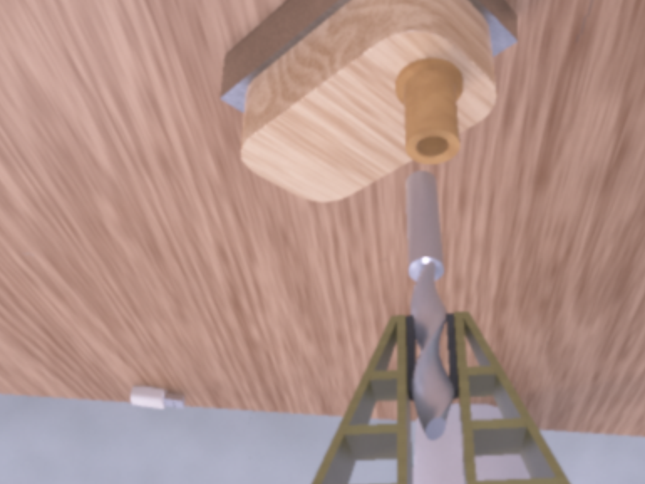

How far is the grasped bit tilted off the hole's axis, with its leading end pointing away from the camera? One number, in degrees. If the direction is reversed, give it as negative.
17

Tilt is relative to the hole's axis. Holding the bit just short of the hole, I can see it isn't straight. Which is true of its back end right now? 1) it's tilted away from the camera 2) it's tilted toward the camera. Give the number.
2

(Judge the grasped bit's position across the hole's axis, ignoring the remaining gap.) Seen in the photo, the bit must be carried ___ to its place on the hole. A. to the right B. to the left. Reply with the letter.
A

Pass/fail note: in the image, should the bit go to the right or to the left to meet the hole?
To the right

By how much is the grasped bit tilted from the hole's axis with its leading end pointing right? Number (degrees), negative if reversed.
-1

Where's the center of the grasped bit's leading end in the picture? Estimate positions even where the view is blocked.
(421, 181)

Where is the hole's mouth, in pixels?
(432, 147)

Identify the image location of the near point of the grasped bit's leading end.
(420, 171)

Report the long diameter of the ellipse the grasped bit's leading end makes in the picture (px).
25

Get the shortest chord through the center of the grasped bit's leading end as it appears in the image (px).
20

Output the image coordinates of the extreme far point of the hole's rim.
(433, 157)

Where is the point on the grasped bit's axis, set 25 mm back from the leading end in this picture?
(425, 255)

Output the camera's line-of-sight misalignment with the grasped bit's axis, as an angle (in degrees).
37

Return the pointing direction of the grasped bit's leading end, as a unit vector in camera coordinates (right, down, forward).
[0.00, -0.75, 0.66]

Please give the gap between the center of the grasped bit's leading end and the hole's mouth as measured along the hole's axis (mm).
9.1

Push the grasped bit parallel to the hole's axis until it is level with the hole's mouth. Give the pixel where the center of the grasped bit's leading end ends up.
(419, 149)

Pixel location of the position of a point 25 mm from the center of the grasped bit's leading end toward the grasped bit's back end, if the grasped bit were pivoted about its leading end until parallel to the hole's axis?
(425, 276)
